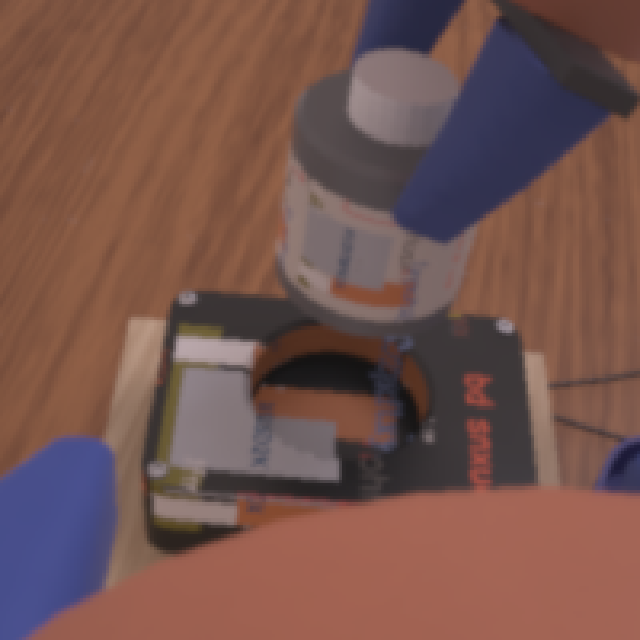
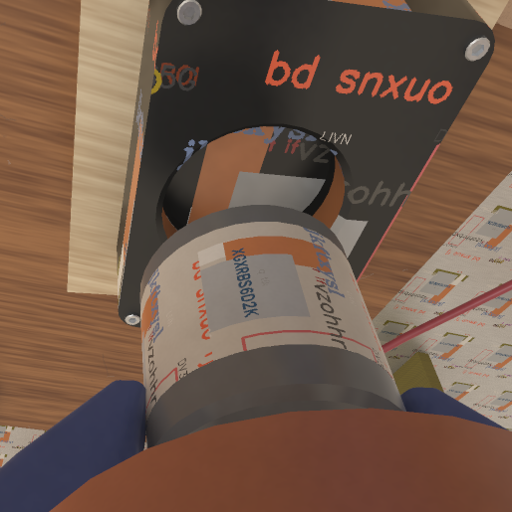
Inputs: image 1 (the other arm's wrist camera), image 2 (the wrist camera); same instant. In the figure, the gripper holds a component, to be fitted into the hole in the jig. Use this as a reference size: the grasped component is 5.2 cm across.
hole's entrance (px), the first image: x=339, y=384
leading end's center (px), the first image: x=365, y=277
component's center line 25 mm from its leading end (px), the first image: x=380, y=207
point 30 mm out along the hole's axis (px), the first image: x=349, y=311
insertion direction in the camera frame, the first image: [0.03, 0.64, 0.77]
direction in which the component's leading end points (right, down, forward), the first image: [-0.02, 0.64, 0.76]
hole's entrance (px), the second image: x=252, y=213
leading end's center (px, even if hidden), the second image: x=241, y=286
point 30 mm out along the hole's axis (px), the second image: x=269, y=286
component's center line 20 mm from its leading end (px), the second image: x=252, y=344
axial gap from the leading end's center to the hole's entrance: 34.7 mm
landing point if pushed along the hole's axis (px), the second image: x=224, y=200
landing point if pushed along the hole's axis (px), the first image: x=353, y=361
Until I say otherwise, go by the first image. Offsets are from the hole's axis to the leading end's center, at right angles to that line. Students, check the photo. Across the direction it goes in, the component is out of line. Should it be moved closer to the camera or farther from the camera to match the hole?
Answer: Closer
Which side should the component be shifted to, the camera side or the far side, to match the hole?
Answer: The camera side, 10.0 mm.
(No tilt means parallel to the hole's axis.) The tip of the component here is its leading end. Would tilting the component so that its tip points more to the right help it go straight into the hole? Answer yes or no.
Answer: yes
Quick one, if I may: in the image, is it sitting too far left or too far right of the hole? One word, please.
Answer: right
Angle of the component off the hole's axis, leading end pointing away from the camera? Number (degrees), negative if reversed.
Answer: -1.0
